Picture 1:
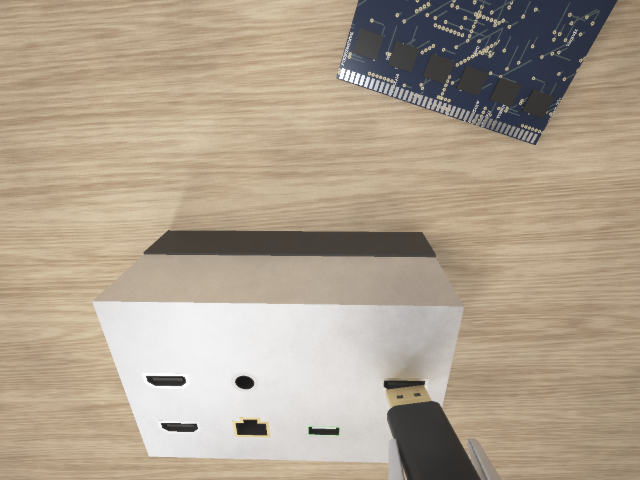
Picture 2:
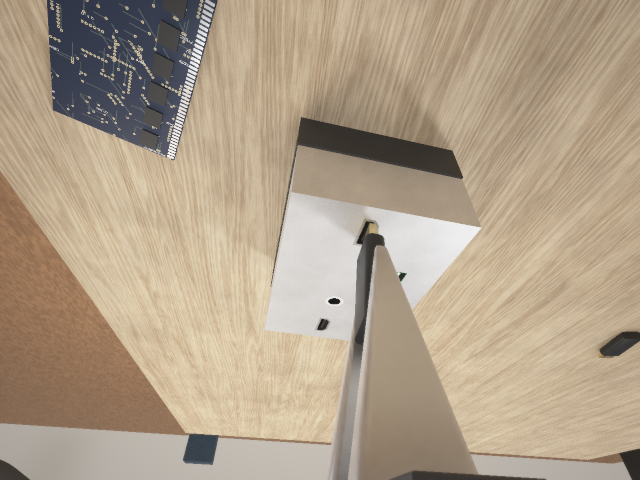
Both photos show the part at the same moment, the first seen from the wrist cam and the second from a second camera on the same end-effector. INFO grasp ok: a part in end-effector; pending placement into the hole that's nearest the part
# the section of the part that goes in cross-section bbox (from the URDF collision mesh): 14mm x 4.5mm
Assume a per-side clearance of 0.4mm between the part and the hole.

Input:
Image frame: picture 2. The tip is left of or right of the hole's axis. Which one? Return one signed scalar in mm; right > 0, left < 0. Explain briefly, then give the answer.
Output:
Tip at (370, 236), hole at (366, 233)
Gap along the axis ≈ 1.3 mm
Pushed straight in, it lands at (370, 234)
Its miss has a component of 3.4 px right
Scale that way ≈ 2.31 px/mm
Offset = 3.4 / 2.31 = 1.5 mm
Final answer: 1.5

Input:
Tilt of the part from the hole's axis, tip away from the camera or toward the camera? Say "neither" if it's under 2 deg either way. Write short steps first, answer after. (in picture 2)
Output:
If it were straight, the part would be seen about 48° from end-on
It's seen about 39° from end-on
Its tail end leans 48 - 39 = 9° toward the camera, so its tip points away from the camera
Final answer: away

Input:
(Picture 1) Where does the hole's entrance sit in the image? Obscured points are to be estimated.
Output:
(403, 385)

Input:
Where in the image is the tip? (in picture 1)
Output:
(404, 391)

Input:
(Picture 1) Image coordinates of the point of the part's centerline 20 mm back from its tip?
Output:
(426, 440)

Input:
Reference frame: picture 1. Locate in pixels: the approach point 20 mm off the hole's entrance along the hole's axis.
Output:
(416, 439)

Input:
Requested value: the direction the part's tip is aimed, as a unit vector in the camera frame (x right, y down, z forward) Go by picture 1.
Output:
[-0.10, -0.33, 0.94]

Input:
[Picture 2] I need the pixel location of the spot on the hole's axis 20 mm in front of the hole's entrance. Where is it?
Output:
(369, 270)

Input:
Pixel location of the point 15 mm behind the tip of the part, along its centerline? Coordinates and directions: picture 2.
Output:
(370, 259)

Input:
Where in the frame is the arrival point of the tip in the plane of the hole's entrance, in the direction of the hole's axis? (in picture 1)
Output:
(403, 388)

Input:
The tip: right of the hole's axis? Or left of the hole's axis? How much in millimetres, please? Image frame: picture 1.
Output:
left, 0.3 mm
